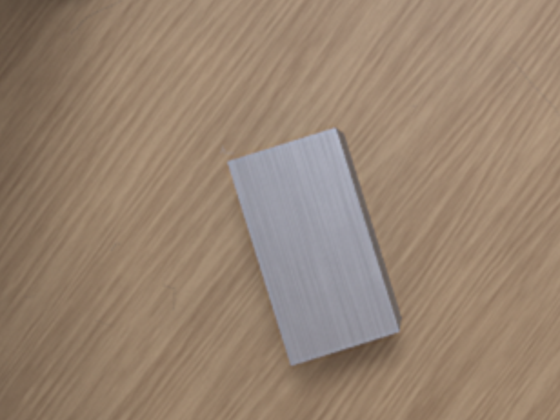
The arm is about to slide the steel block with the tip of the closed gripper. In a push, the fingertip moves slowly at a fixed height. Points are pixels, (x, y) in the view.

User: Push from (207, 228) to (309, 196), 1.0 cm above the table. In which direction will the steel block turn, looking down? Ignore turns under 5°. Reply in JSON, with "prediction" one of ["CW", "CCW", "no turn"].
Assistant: {"prediction": "CW"}

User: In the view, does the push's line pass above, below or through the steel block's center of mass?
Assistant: Above it

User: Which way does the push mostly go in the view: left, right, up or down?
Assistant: right
